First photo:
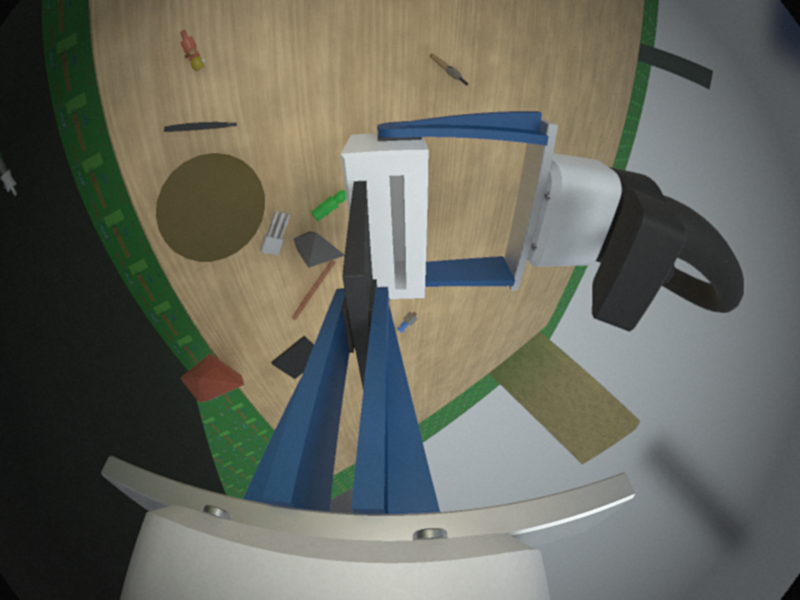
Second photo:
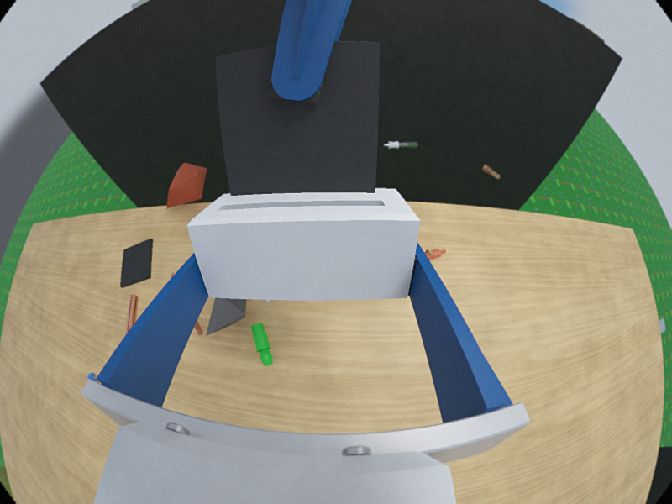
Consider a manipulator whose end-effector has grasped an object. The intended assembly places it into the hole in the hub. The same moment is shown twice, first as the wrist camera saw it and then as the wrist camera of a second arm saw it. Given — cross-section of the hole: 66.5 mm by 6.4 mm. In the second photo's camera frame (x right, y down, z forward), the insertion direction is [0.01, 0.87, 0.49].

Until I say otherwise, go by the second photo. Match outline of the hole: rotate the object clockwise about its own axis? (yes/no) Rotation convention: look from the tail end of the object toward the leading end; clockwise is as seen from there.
No

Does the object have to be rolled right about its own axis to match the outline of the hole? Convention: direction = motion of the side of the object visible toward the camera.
Yes

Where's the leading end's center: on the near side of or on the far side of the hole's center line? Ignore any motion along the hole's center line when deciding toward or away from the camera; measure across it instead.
Far side

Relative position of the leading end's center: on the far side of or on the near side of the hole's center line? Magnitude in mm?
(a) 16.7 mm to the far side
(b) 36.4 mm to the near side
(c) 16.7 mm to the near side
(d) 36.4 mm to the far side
a

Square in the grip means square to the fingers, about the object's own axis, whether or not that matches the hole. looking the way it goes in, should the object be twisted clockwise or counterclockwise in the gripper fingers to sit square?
counterclockwise

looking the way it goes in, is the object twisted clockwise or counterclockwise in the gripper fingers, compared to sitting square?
clockwise

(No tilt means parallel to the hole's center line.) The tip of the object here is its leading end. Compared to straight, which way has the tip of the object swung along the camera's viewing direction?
Away from the camera
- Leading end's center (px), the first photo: (364, 243)
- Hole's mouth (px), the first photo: (399, 239)
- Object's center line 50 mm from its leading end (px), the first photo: (363, 320)
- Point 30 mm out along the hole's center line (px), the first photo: (400, 280)
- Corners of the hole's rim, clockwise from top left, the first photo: (389, 175), (404, 175), (406, 289), (395, 289)
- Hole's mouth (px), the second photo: (297, 203)
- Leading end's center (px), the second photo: (300, 191)
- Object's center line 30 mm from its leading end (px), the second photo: (296, 123)
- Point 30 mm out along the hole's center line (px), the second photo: (293, 125)
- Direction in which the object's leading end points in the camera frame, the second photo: [0.01, 0.84, 0.54]
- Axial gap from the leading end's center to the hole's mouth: 0.5 mm
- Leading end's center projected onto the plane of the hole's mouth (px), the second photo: (300, 192)
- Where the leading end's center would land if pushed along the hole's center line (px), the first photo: (364, 242)
